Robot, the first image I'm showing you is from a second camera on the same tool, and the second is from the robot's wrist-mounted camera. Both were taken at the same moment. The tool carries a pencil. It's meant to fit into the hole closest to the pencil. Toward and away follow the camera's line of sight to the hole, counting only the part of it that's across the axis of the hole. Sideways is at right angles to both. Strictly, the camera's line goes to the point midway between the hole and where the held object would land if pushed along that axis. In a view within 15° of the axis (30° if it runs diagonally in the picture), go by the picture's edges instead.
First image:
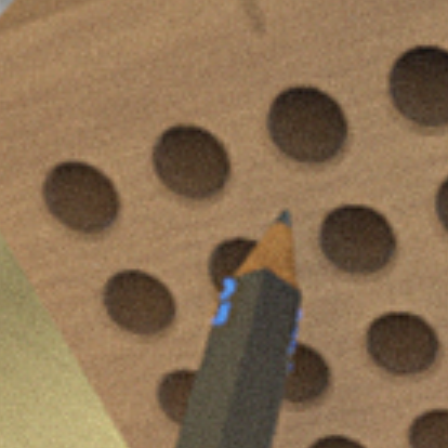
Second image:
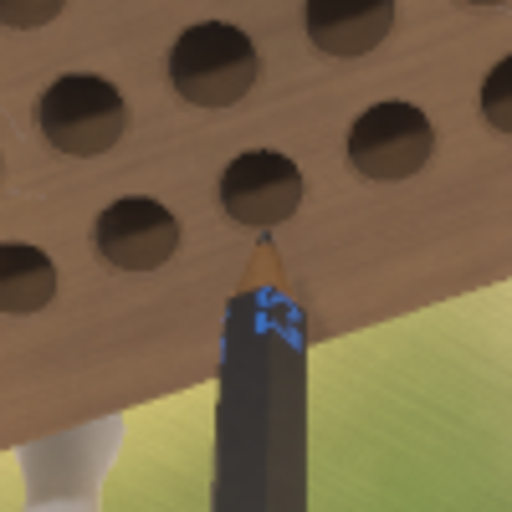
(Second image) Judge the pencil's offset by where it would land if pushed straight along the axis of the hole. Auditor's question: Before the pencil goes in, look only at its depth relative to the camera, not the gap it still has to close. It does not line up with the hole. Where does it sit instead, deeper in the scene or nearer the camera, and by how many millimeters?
Nearer the camera, 3 mm
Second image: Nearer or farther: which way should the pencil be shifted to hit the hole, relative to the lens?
Farther
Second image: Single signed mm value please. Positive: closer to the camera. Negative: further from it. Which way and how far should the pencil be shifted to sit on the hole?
-3
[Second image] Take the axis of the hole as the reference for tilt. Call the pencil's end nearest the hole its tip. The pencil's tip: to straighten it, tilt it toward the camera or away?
Toward, by 2°.
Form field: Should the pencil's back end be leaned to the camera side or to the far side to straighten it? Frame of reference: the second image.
The back end should be leaned 2° to the far side.
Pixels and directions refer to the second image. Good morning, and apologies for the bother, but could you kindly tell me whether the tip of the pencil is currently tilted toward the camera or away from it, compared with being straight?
Away
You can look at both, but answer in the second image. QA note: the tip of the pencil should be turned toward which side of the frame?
Left
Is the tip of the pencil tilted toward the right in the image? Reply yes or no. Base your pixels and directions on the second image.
yes
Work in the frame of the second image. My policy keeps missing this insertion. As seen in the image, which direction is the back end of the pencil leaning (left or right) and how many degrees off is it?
Left, 4 degrees
